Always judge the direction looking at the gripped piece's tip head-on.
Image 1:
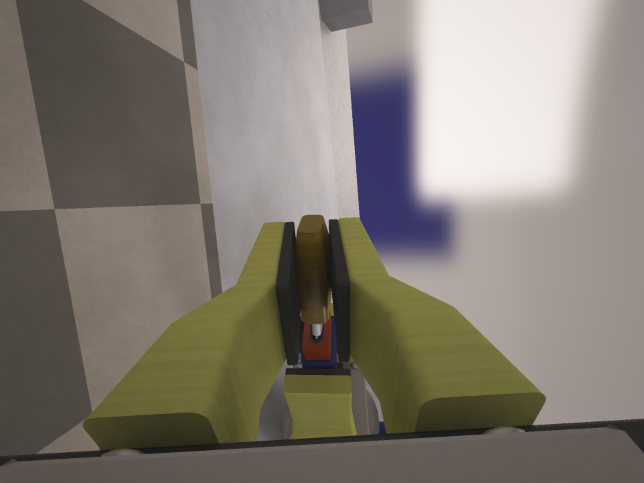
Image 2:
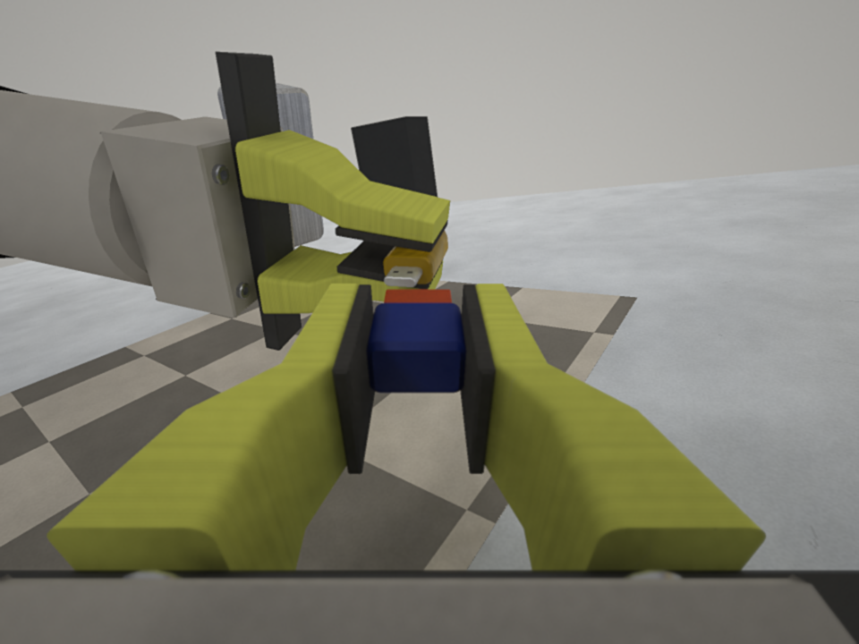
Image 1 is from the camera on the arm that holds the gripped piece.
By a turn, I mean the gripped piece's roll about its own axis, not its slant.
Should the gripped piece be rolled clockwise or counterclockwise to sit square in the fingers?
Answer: clockwise
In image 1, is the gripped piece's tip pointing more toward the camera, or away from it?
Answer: away
